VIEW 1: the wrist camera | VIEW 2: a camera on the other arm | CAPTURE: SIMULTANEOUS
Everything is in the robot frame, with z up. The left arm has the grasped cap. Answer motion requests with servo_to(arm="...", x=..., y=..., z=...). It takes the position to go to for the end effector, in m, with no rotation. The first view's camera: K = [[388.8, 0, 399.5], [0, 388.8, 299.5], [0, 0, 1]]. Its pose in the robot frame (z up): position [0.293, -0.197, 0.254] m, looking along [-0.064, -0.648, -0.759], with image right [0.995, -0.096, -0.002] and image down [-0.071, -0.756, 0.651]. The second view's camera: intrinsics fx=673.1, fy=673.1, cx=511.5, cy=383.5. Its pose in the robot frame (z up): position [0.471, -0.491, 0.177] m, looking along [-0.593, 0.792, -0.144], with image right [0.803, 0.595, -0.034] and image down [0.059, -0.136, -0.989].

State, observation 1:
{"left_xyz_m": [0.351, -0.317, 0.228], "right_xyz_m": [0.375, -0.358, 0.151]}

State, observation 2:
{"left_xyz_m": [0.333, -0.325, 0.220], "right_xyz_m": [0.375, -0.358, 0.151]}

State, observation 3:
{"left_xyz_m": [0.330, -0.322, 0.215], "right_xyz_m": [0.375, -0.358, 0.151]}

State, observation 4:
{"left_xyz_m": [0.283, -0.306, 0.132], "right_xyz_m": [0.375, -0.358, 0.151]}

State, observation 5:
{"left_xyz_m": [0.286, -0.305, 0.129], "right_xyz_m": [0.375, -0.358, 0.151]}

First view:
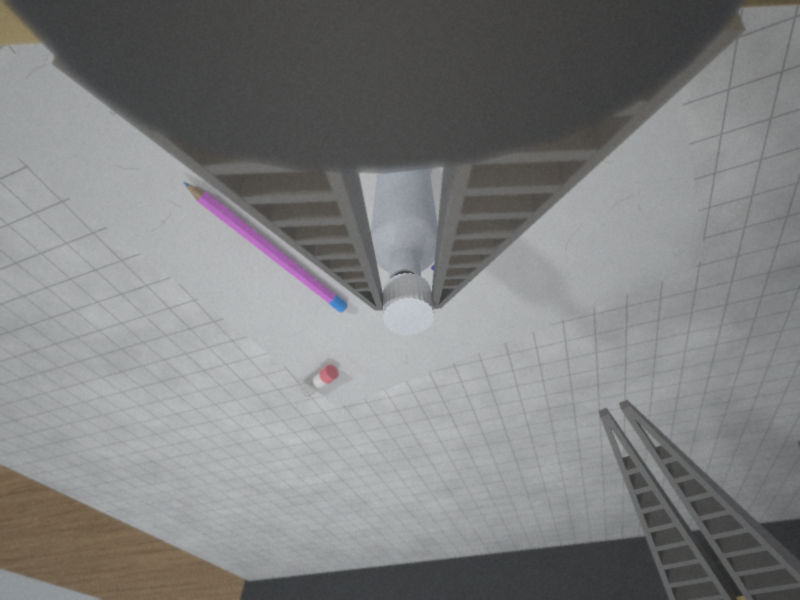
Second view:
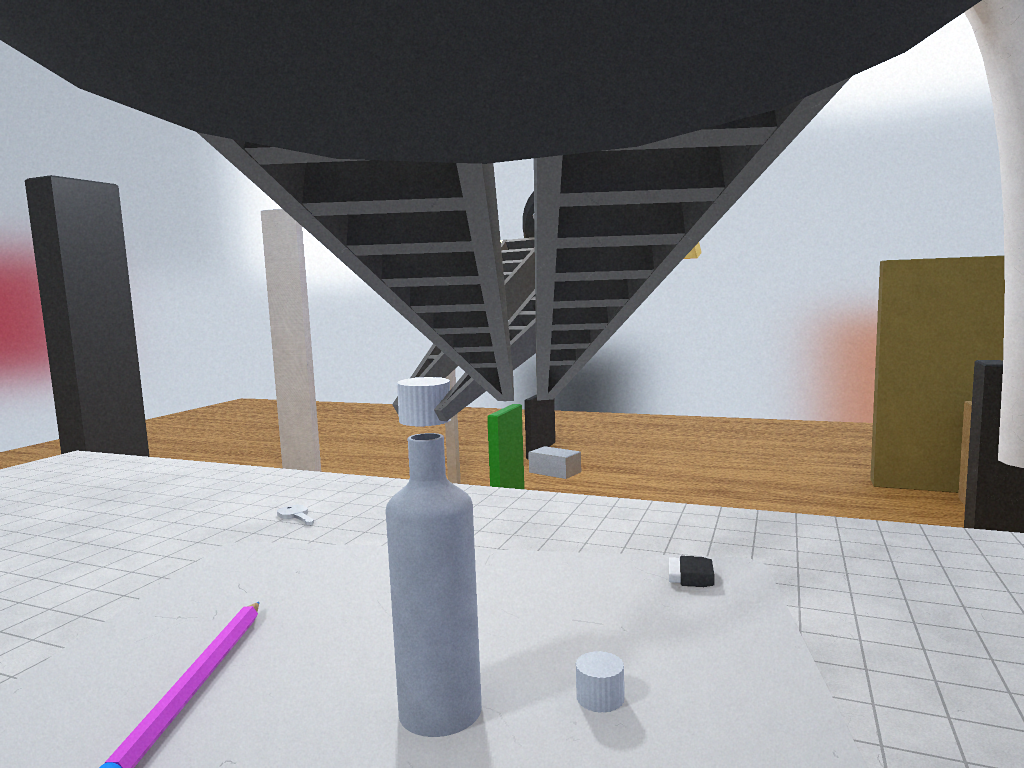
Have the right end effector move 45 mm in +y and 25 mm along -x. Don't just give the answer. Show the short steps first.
Now at [0.375, -0.358, 0.151]
Move by [-0.025, 0.045, 0.000]
x: 0.375 - 0.025 = 0.350
y: -0.358 + 0.045 = -0.313
z: 0.151 + 0.000 = 0.151
Answer: servo_to(arm="right", x=0.350, y=-0.313, z=0.151)
